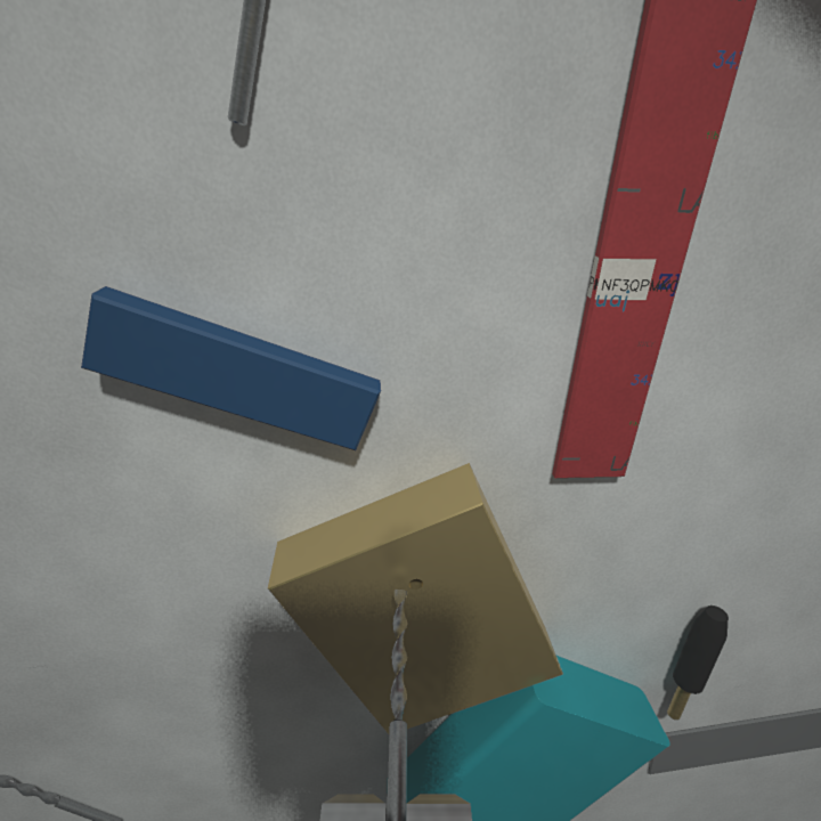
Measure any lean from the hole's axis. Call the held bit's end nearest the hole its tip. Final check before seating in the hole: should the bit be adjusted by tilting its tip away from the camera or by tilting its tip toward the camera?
It should be adjusted by tilting its tip 3° away from the camera.

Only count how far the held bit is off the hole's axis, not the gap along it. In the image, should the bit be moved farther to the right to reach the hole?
Yes

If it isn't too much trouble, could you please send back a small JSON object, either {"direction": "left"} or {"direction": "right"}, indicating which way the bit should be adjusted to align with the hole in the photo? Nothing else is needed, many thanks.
{"direction": "right"}

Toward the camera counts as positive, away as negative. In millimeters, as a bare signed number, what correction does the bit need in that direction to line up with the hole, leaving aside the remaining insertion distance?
-0.6

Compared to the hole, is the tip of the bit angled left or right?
Right.
